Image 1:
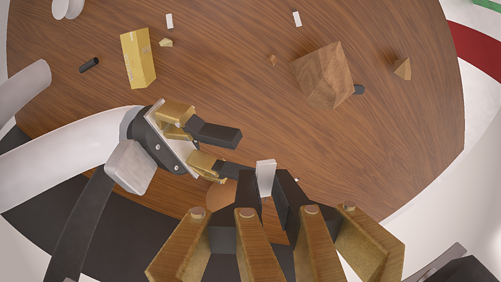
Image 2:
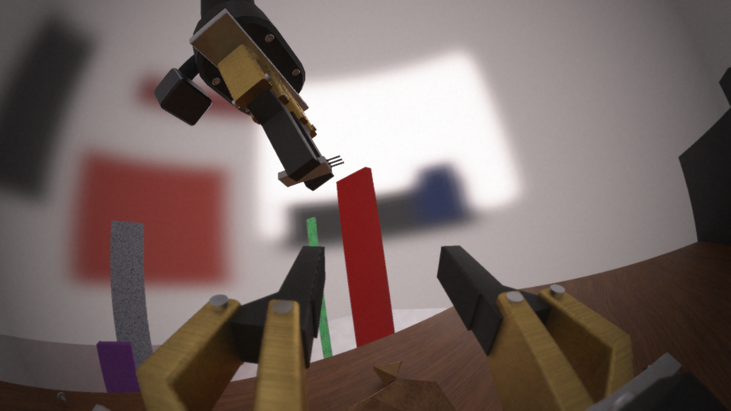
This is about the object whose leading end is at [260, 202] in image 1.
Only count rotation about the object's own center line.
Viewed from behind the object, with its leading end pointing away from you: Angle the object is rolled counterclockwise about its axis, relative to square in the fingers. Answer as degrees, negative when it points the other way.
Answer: 11

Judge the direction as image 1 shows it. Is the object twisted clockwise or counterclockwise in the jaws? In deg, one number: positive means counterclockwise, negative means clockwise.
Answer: 11

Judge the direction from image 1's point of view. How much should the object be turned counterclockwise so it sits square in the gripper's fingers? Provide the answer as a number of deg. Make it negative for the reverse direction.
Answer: -11
